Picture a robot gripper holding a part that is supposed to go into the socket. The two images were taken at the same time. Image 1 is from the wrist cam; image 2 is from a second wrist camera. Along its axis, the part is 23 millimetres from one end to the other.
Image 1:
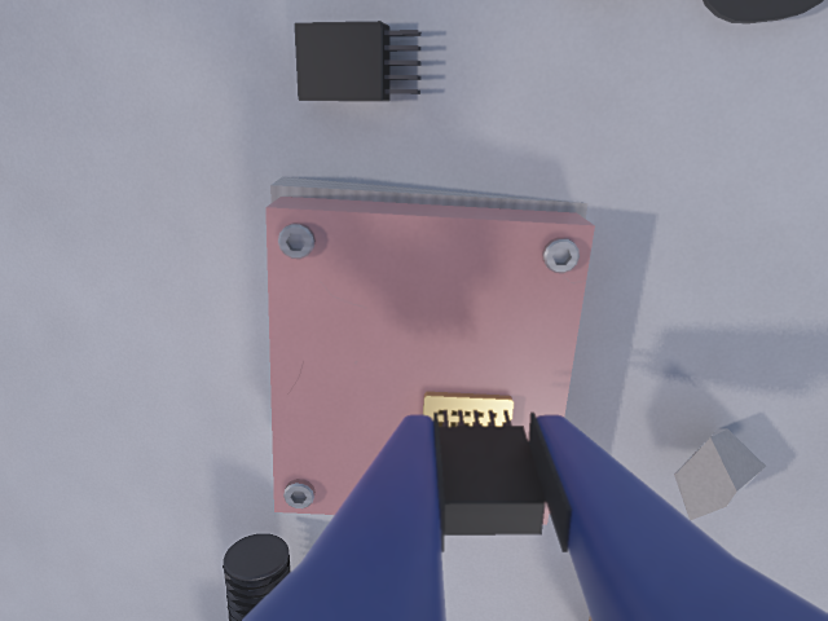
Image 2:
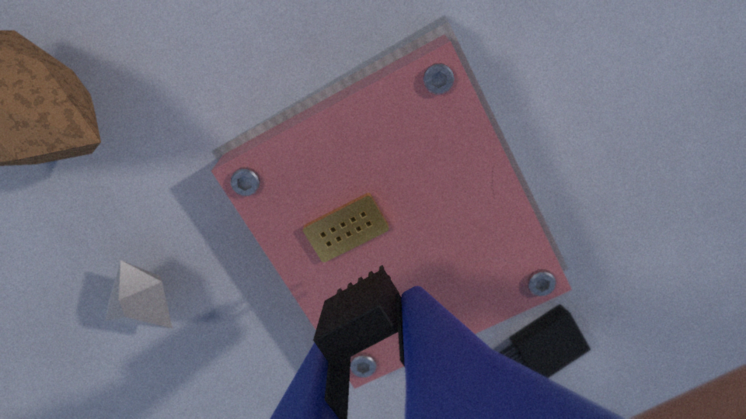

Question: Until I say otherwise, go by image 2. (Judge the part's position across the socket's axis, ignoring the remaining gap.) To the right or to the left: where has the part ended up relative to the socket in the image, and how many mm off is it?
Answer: To the right, 5 mm

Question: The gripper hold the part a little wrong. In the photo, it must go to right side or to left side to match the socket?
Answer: Left side

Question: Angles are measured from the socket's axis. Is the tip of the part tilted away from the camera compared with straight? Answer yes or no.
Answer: yes

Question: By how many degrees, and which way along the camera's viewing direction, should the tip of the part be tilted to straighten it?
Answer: 4° toward the camera

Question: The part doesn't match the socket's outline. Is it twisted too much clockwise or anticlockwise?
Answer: anticlockwise

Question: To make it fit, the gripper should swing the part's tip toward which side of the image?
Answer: Left

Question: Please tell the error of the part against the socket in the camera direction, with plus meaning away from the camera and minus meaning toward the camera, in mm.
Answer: +6 mm

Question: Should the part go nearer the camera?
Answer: Yes
